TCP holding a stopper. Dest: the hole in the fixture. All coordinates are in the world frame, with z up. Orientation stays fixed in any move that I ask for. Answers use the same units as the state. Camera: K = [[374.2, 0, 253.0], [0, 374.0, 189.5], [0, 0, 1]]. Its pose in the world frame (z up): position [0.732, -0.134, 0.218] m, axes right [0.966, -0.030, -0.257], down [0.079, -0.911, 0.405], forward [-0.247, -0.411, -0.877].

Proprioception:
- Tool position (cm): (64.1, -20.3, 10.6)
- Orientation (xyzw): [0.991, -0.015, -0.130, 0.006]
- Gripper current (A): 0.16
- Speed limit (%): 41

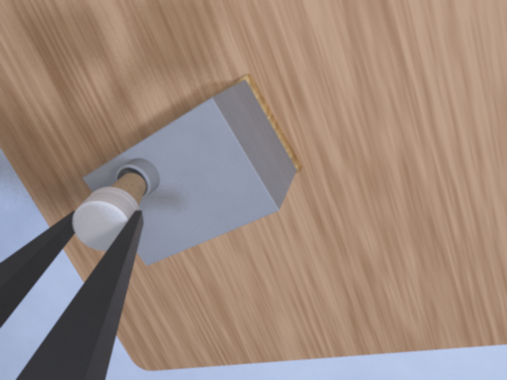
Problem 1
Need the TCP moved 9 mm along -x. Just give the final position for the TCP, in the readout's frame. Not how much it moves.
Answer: (63.2, -20.3, 10.6)
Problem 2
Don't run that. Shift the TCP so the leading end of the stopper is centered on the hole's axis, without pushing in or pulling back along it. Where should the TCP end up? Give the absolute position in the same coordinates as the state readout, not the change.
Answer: (63.8, -20.4, 10.6)
